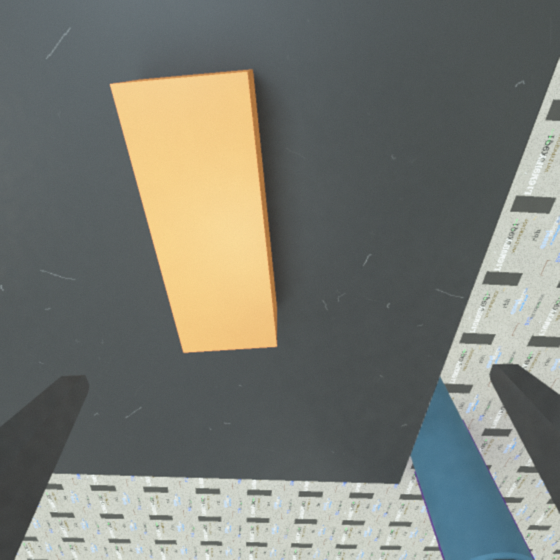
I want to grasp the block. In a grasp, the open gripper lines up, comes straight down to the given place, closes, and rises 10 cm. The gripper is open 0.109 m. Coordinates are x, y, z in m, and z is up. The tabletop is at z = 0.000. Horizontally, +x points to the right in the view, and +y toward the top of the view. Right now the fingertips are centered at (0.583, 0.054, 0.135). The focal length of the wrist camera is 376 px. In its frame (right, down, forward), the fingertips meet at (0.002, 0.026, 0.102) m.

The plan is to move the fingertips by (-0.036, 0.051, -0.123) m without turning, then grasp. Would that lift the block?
Yes.
